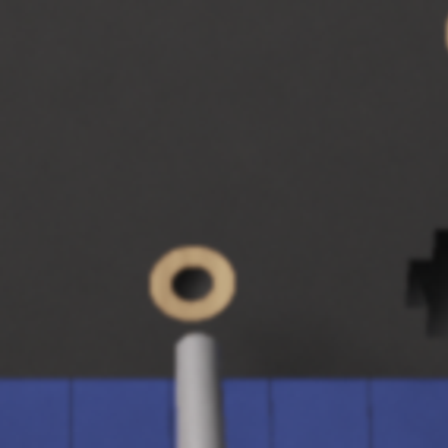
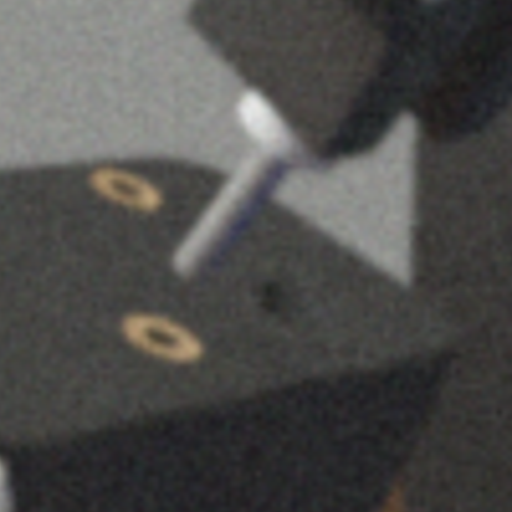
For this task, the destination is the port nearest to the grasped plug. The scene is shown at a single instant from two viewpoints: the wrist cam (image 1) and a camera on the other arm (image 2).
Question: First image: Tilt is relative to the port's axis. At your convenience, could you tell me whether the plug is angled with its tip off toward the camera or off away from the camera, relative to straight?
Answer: Toward

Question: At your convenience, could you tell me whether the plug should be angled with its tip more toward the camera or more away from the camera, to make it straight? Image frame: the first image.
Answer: Away
